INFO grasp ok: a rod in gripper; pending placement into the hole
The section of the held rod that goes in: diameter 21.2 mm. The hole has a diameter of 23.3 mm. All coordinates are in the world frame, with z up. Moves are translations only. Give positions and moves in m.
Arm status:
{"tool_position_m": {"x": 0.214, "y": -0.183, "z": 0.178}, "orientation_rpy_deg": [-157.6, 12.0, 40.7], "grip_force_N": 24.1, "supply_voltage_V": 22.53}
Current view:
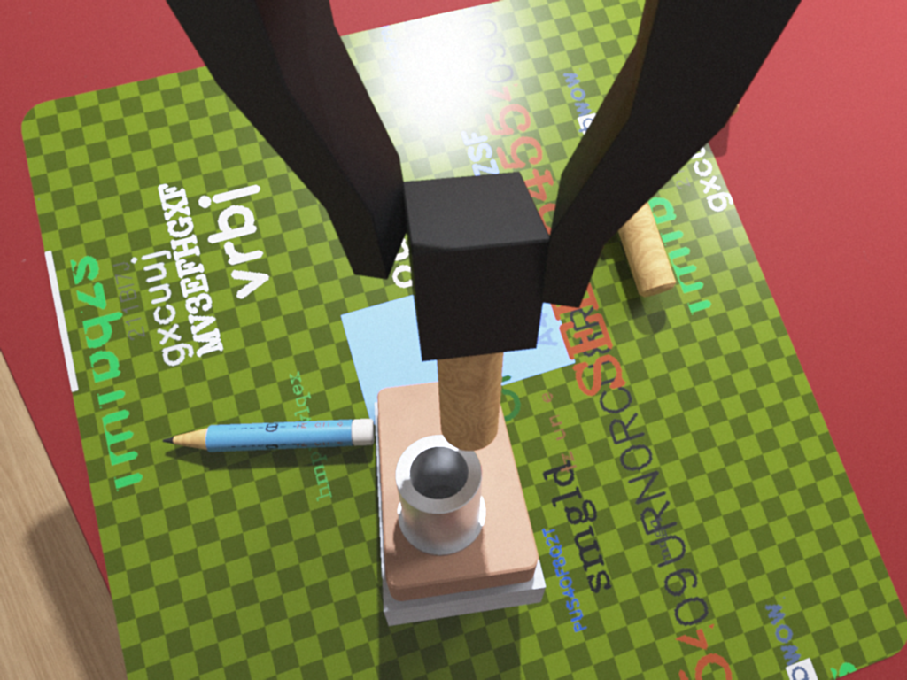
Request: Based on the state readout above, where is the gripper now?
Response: {"x": 0.214, "y": -0.183, "z": 0.178}

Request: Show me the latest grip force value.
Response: 24.1 N

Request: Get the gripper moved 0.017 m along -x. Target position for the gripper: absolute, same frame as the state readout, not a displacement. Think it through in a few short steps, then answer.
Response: Now at {"x": 0.214, "y": -0.183, "z": 0.178}
Move by {"x": -0.017, "y": 0.000, "z": 0.000}
x: 0.214 - 0.017 = 0.197
y: -0.183 + 0.000 = -0.183
z: 0.178 + 0.000 = 0.178
Answer: {"x": 0.197, "y": -0.183, "z": 0.178}
